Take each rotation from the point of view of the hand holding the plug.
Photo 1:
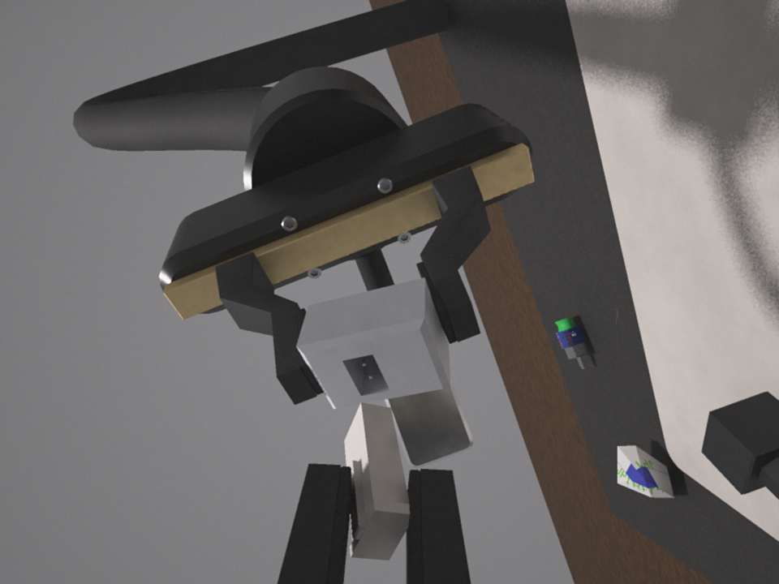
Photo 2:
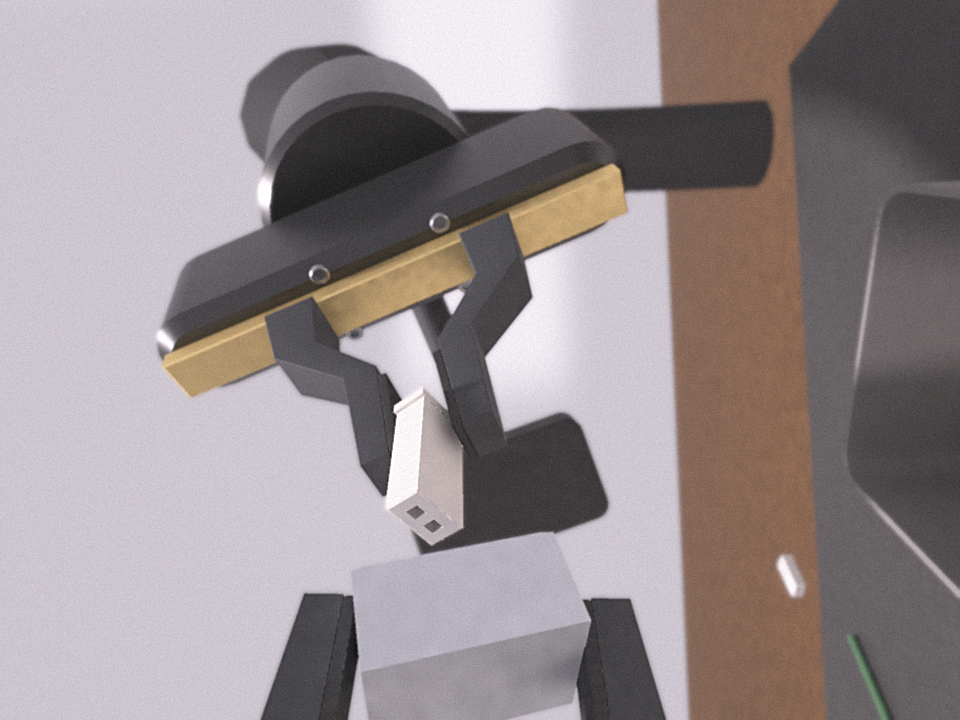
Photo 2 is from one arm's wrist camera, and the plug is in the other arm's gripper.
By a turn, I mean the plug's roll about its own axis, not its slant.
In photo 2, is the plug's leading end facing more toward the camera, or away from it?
Toward

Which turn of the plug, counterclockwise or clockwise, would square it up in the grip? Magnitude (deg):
18° counterclockwise

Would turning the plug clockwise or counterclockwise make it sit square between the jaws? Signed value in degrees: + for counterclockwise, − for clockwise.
18
